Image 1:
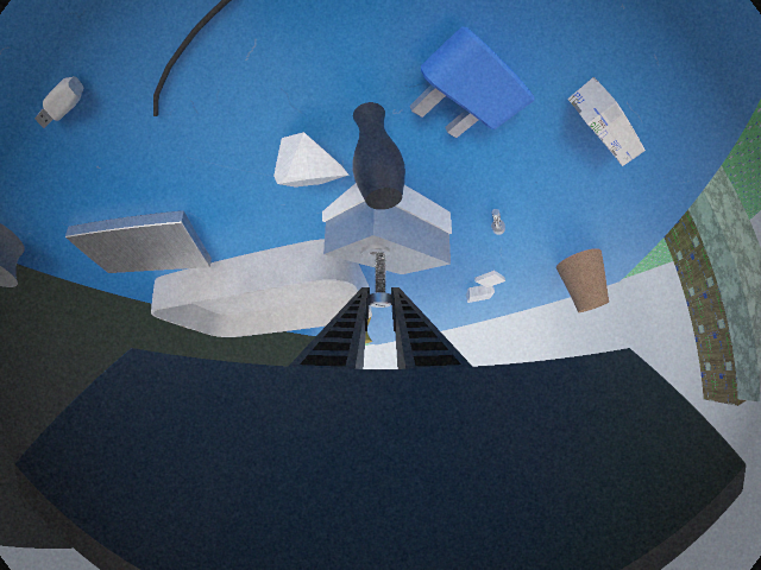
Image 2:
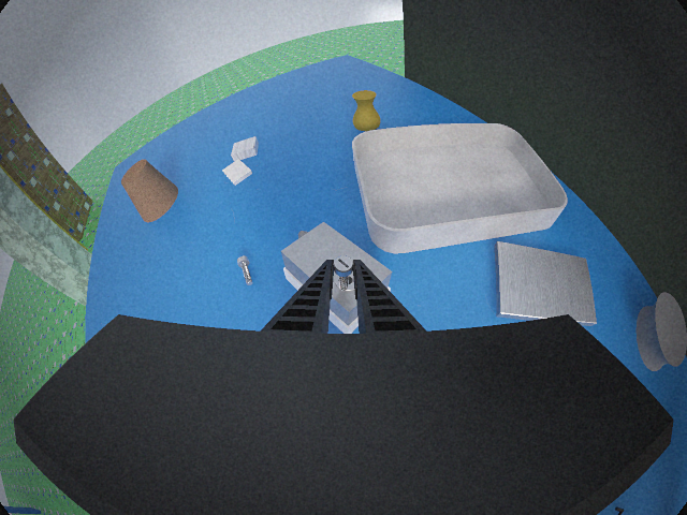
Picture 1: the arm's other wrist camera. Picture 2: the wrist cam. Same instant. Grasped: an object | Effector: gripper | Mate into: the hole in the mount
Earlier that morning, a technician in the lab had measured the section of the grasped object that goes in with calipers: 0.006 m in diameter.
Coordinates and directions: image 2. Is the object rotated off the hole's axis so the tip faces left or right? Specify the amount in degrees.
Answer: 0°

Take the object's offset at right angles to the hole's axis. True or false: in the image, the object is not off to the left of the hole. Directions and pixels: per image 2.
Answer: False

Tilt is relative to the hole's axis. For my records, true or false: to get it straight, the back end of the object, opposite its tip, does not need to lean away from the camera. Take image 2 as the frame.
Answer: False

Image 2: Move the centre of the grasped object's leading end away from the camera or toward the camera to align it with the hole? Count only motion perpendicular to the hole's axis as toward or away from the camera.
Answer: away

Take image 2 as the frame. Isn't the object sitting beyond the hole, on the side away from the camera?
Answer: No
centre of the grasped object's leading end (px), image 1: [380, 253]
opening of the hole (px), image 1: [375, 253]
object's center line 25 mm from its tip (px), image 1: [380, 297]
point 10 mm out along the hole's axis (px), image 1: [375, 270]
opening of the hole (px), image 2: [347, 279]
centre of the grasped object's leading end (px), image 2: [343, 286]
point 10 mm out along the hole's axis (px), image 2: [347, 271]
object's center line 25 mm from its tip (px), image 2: [343, 267]
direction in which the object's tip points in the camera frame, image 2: [0.00, 0.55, 0.83]
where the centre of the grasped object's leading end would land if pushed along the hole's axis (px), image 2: [343, 288]
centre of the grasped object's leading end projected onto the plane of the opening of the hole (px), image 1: [380, 250]
